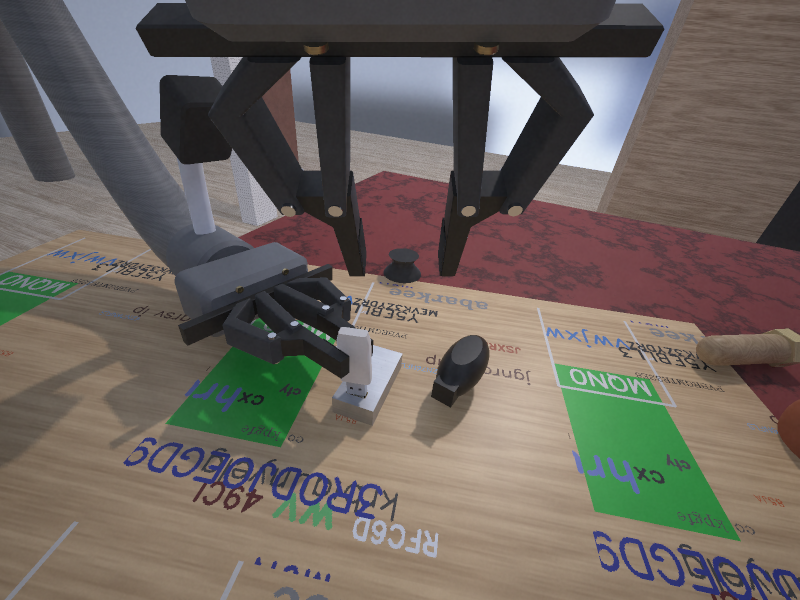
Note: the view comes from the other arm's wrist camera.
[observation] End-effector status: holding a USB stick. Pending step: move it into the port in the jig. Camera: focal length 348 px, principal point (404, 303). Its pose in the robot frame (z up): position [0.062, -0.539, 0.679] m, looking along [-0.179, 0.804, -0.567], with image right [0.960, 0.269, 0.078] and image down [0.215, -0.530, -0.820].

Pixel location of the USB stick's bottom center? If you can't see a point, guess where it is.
(357, 392)
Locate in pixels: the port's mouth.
(357, 392)
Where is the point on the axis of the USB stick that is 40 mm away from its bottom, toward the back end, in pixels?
(354, 344)
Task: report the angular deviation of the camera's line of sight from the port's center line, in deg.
41 degrees
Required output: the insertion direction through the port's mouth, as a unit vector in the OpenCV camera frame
[-0.08, 0.82, 0.57]
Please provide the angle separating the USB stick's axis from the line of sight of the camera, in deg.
40 degrees
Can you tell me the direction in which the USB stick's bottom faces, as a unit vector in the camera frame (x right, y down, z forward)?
[-0.04, 0.81, 0.58]
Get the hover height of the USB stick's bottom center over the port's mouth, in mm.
0.4 mm
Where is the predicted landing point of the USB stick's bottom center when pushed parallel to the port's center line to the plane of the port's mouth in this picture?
(357, 392)
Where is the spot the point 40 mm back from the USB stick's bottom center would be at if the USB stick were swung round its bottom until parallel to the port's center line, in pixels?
(357, 344)
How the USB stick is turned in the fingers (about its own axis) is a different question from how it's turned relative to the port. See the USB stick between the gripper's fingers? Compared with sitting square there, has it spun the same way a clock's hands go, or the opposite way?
It has spun the opposite way to a clock's hands, by 29°.
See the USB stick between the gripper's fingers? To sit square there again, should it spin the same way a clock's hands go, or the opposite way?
It should spin the same way as a clock's hands, by 29°.
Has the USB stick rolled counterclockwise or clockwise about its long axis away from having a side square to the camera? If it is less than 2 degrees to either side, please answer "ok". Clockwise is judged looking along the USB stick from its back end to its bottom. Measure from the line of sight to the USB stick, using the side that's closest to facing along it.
Clockwise
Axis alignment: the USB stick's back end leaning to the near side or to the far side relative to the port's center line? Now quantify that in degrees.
Near side, 1 degree
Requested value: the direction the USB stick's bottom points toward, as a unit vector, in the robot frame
[0.04, 0.03, -1.00]
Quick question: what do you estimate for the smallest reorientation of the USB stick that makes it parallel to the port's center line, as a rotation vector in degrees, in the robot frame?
[-2, 2, 0]
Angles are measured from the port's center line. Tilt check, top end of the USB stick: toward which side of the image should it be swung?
Right
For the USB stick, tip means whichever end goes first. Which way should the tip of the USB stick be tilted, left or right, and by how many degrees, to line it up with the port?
Left, 2 degrees
